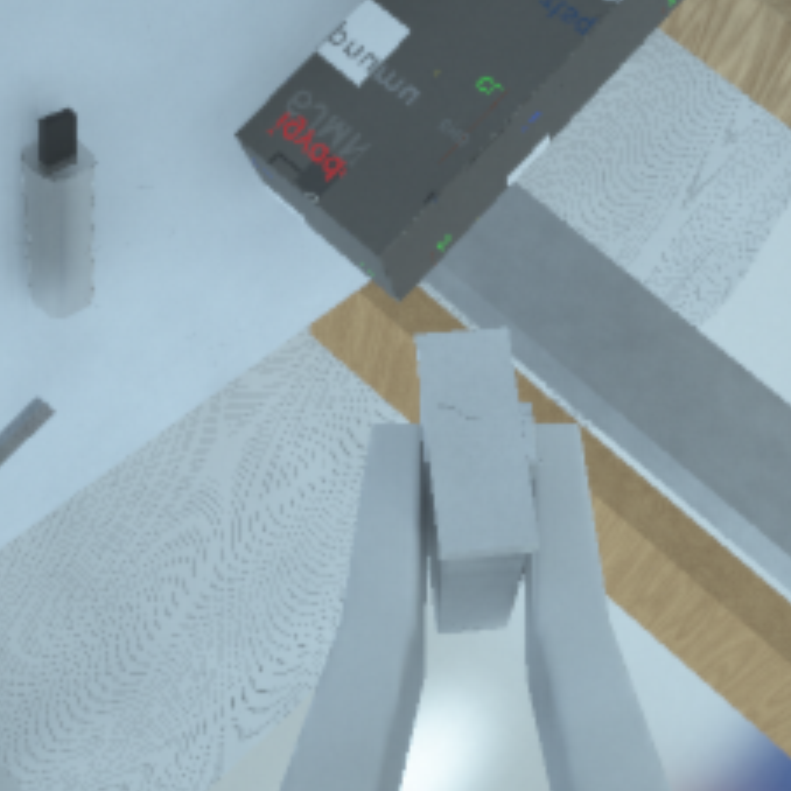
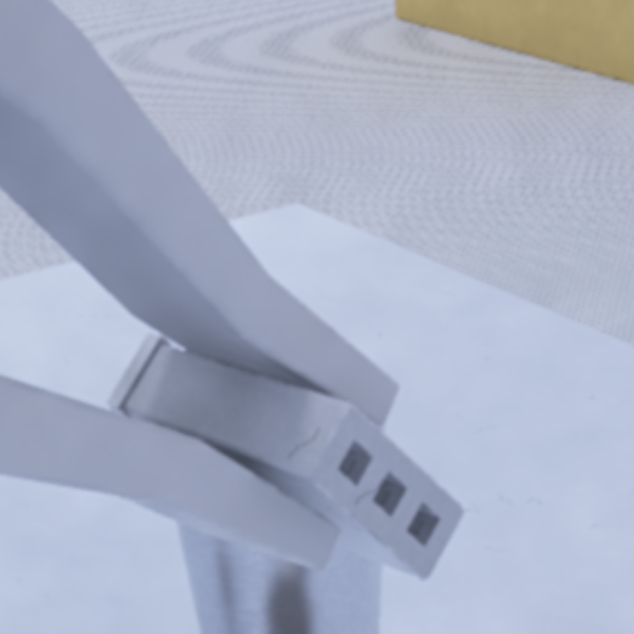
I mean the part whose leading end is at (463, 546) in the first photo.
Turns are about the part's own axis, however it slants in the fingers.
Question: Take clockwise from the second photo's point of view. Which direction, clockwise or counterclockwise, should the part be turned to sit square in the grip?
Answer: counterclockwise
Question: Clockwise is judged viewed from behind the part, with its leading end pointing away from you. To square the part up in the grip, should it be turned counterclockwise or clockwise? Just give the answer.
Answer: clockwise
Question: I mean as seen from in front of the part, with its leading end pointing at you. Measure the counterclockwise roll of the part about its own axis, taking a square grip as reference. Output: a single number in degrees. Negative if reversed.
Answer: -7
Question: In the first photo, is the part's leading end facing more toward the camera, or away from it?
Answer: away
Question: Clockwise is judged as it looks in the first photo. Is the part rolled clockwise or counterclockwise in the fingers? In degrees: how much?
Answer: counterclockwise, 7 degrees
